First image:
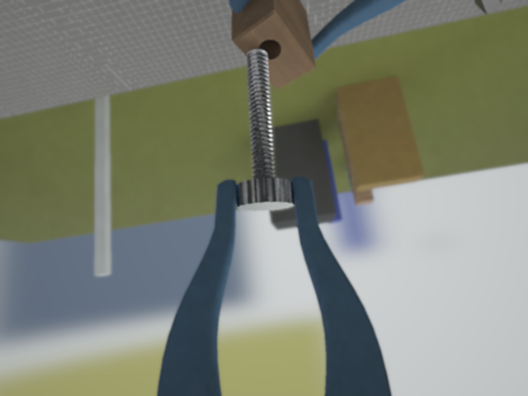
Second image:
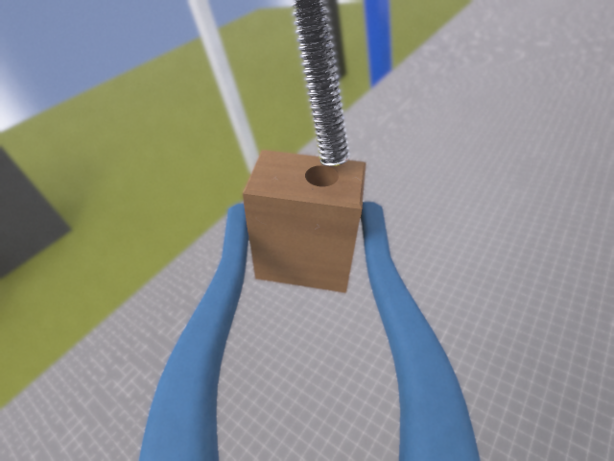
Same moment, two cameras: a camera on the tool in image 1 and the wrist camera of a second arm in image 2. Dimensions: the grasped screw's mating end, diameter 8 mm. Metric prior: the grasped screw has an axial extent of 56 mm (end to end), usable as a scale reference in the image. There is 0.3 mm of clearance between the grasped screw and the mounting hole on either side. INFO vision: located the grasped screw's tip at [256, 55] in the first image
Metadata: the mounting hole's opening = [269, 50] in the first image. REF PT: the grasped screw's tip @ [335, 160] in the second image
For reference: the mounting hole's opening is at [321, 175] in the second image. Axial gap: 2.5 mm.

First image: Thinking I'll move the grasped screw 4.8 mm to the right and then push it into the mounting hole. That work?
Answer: Not yet. Tilt the grasped screw's rear end 17 deg toward the viewer, pivoting on its leading end. Then make that move, and guide it straight in.
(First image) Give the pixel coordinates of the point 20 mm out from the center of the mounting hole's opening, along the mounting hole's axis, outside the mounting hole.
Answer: [272, 89]
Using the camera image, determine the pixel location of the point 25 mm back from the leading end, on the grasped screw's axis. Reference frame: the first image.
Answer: [260, 119]
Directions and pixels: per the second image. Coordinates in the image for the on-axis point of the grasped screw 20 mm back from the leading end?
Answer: [321, 80]
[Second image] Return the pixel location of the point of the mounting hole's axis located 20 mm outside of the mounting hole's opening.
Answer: [326, 102]
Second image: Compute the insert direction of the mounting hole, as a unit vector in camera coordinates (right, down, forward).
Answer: [-0.02, 0.68, 0.74]
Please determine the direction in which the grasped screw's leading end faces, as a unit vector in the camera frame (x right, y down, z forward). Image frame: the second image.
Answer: [0.20, 0.80, 0.57]
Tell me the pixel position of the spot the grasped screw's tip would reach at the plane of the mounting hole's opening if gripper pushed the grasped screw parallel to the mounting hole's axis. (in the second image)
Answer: [334, 167]
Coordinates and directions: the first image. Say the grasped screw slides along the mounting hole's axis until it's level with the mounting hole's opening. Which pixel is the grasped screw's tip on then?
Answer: [256, 50]
